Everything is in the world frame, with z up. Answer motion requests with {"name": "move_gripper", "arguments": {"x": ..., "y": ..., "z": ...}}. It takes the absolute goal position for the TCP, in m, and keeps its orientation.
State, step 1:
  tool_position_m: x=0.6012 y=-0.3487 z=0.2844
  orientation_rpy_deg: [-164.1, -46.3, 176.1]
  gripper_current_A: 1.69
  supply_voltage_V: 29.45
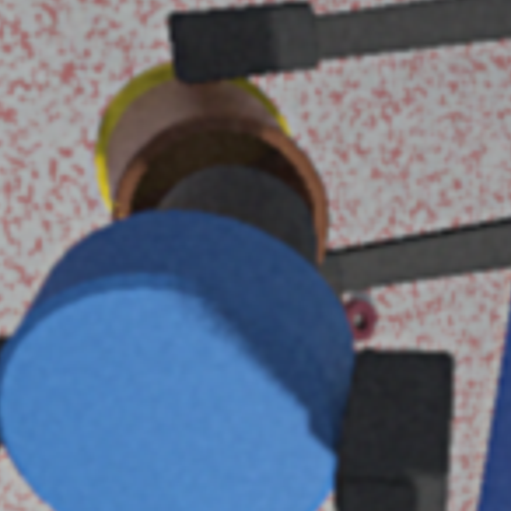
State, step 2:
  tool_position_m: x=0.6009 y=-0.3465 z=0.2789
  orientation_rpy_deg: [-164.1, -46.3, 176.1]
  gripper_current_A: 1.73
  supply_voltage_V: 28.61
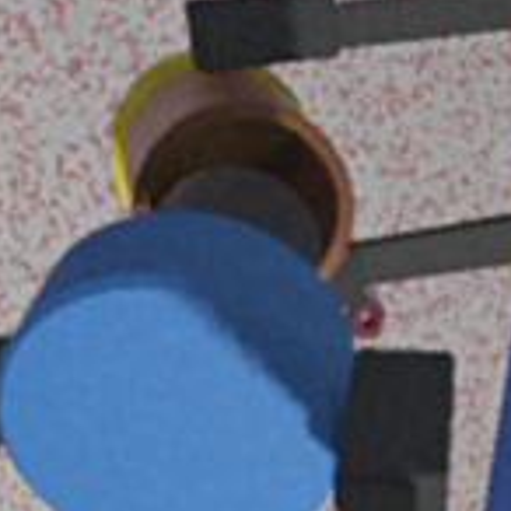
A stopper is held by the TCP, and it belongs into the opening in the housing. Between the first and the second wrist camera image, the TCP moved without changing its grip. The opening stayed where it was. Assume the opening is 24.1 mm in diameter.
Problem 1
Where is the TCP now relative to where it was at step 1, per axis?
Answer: x=-0.0003 y=0.0022 z=-0.0055
